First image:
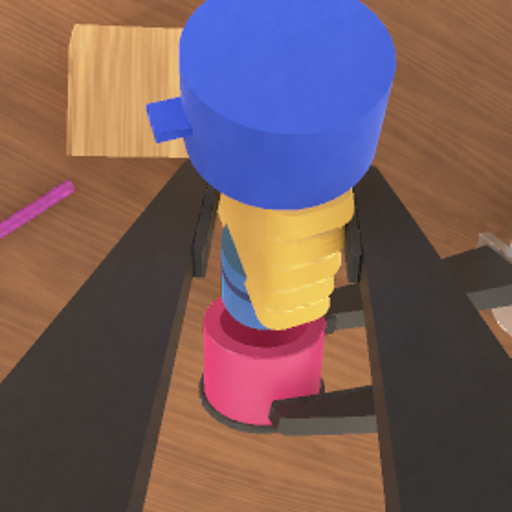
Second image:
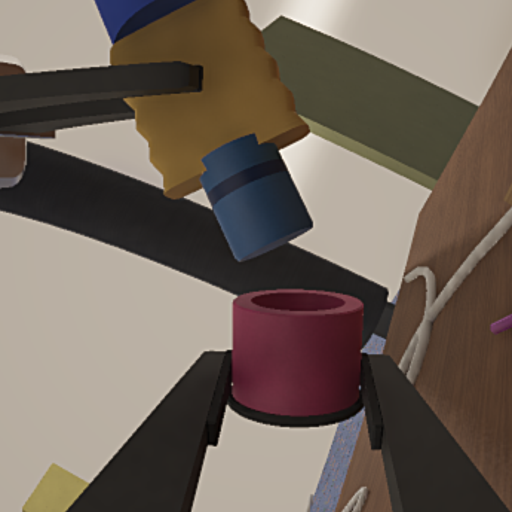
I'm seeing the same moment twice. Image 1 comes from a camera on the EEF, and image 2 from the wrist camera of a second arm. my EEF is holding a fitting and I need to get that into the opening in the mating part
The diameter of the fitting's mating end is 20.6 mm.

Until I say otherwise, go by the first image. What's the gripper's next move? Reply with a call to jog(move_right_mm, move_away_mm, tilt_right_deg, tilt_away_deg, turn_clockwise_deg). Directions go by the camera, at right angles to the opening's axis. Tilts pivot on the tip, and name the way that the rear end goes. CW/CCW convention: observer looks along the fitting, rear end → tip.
jog(0.2, 6.2, -2, 28, 0)
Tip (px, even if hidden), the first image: (264, 292)
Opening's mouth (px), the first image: (264, 319)
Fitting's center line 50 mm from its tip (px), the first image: (276, 172)
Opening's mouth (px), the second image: (298, 301)
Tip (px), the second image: (276, 244)
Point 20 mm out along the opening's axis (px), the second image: (300, 216)
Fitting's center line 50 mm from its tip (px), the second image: (193, 66)
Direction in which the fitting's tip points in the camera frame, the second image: [0.42, 0.90, -0.09]
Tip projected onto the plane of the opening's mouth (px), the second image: (275, 298)
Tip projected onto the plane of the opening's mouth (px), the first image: (263, 334)
